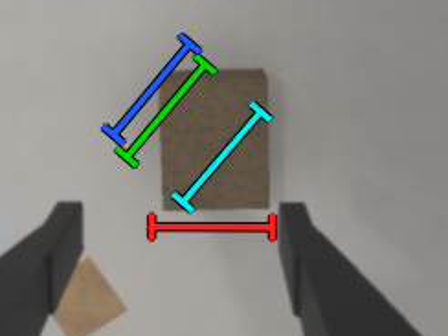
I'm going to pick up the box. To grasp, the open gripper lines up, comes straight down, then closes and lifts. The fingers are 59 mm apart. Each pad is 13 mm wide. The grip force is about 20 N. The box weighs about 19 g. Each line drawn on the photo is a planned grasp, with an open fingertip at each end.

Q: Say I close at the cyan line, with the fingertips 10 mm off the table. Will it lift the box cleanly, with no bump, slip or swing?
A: No
